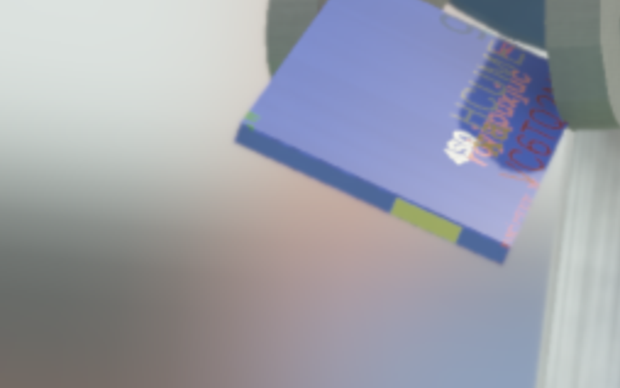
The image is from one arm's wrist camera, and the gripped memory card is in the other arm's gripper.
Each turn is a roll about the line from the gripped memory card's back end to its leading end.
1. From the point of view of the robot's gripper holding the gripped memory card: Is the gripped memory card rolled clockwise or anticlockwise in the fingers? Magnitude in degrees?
Anticlockwise, 30°

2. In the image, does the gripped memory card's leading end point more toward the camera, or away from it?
Toward

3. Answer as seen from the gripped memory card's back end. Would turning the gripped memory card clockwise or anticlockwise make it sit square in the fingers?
Clockwise

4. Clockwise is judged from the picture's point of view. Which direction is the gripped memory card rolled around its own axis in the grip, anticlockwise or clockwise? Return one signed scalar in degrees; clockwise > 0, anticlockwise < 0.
30

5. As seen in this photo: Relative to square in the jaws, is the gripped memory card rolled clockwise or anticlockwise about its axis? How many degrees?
Clockwise, 30°
